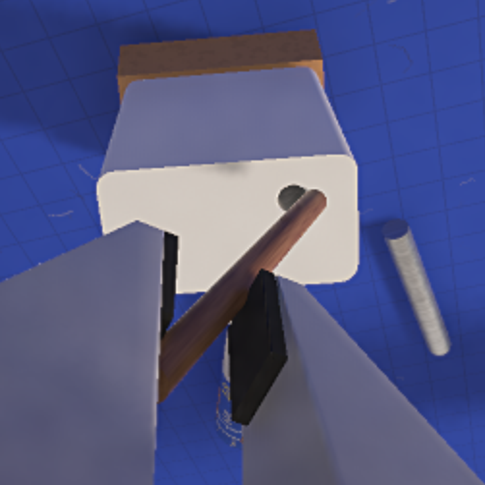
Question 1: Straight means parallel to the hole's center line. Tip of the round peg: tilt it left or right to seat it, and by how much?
Left by 17°

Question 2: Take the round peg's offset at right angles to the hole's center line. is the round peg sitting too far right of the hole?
yes

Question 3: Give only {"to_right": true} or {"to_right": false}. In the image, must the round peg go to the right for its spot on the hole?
{"to_right": false}

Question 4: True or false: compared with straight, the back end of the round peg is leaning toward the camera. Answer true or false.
true

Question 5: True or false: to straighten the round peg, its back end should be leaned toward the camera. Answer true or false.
false

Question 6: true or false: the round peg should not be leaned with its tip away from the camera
true

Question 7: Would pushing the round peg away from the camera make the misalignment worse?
No
